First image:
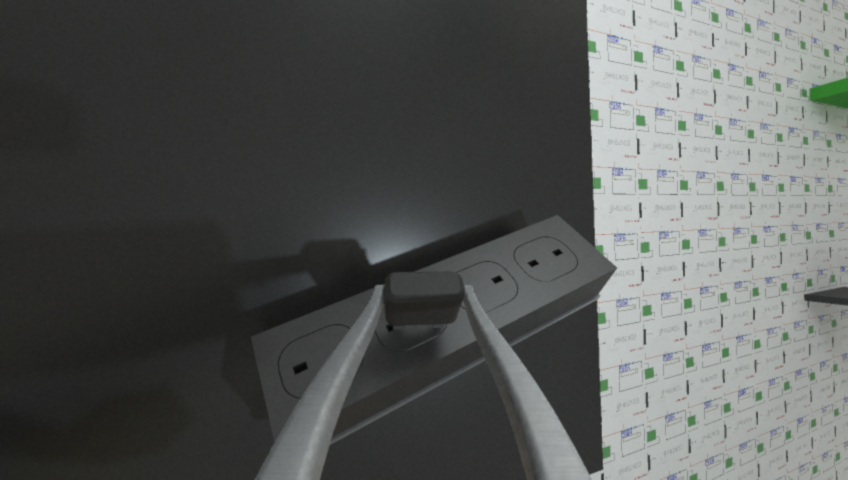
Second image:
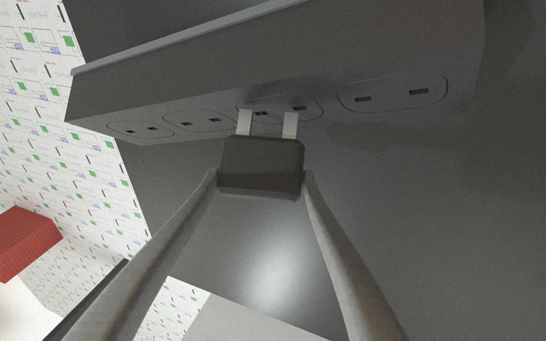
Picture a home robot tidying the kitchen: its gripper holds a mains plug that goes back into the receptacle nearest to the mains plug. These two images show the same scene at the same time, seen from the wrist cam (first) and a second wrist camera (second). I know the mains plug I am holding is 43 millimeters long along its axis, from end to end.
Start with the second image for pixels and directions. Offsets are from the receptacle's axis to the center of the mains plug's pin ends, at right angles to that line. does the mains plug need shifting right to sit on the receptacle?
yes
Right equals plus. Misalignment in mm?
-5.2 mm
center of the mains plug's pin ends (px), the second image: [269, 111]
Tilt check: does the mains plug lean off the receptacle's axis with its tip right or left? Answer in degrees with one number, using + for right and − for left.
3
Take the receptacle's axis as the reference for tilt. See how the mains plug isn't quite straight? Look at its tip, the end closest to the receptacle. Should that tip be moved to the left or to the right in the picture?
Left
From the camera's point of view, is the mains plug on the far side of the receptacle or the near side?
The near side
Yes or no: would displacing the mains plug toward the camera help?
No
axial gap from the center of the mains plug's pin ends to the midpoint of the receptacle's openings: 3.1 mm
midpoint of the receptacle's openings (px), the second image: [279, 110]
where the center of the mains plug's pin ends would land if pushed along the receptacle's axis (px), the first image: [418, 328]
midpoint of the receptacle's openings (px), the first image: [409, 318]
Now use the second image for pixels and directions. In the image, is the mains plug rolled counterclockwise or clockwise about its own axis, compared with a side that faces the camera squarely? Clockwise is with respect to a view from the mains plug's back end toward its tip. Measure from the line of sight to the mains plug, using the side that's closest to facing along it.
counterclockwise
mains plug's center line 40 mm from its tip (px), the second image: [259, 192]
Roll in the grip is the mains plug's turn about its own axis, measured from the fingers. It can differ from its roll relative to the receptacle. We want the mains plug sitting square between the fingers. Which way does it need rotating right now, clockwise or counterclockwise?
It needs rotating clockwise, by 5°.
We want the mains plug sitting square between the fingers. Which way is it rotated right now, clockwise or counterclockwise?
Right now it's rotated counterclockwise, by 5°.
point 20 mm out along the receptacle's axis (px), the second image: [277, 149]
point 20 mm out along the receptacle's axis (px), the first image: [410, 299]
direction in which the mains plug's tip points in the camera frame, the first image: [-0.09, 0.65, 0.75]
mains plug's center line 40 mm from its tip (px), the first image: [424, 286]
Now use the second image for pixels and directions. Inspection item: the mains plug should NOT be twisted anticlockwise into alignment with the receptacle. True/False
False
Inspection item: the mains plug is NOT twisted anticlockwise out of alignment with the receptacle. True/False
True
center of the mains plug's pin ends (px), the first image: [418, 325]
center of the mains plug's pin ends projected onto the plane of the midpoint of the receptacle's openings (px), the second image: [269, 105]
